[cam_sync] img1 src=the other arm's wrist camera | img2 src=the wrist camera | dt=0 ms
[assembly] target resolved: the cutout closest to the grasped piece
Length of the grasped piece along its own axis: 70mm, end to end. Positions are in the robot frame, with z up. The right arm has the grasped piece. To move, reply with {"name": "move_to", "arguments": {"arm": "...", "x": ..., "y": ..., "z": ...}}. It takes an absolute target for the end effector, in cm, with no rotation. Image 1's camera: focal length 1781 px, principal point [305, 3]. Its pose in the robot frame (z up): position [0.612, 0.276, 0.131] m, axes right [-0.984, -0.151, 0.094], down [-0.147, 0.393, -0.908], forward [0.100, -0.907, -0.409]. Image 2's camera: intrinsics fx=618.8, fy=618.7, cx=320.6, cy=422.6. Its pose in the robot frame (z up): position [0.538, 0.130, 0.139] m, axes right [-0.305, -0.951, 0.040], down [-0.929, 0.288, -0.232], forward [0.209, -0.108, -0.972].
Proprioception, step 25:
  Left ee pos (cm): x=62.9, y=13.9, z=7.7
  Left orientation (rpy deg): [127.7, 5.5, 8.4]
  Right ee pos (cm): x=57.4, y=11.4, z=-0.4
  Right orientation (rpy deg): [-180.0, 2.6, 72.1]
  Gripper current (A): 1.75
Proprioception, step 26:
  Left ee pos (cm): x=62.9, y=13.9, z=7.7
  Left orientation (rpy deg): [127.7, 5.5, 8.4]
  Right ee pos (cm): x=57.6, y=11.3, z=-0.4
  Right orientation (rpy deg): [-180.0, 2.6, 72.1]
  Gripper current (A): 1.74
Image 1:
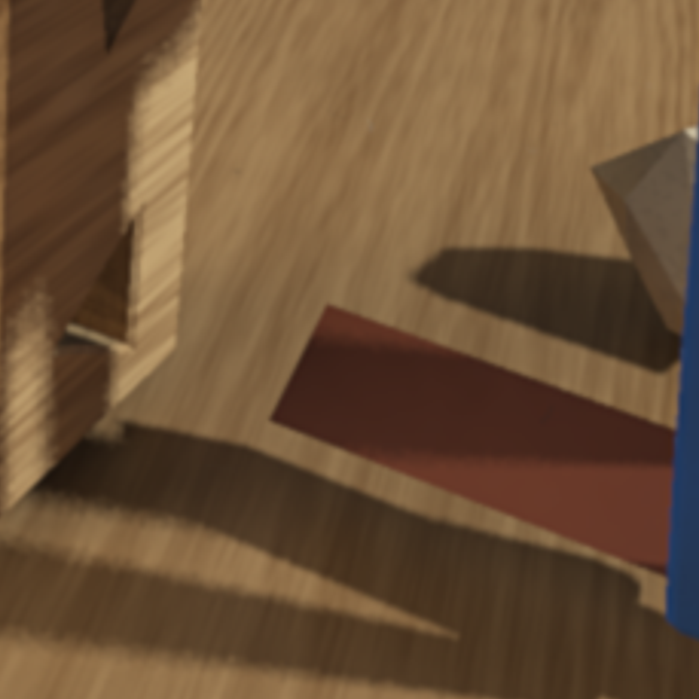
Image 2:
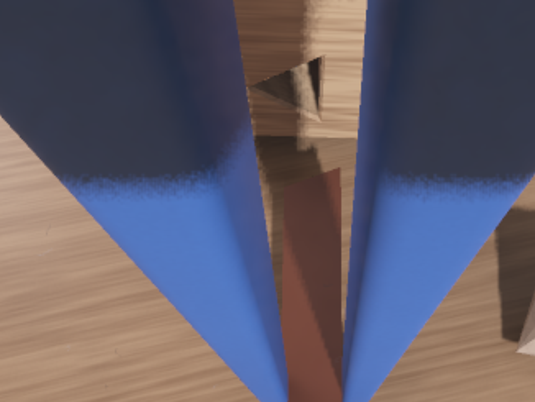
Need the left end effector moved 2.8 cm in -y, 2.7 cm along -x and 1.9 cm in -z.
{"name": "move_to", "arguments": {"arm": "left", "x": 60.2, "y": 11.1, "z": 5.8}}
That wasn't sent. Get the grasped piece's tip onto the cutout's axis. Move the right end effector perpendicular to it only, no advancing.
{"name": "move_to", "arguments": {"arm": "right", "x": 57.8, "y": 11.9, "z": 0.1}}
